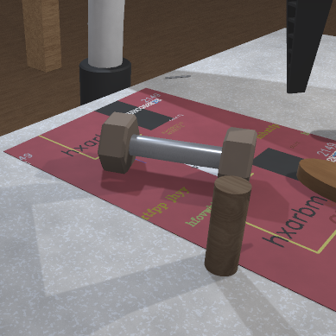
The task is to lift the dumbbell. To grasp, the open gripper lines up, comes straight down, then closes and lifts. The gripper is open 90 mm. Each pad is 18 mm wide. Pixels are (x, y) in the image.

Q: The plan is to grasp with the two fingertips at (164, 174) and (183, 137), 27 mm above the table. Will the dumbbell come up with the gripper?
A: Yes.
